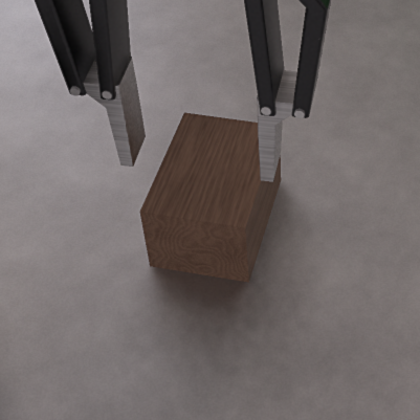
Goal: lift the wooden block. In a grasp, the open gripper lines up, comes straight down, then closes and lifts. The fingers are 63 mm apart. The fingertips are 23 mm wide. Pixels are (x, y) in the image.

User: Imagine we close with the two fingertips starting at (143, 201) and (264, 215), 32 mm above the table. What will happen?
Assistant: It's held firmly, and lifts cleanly.
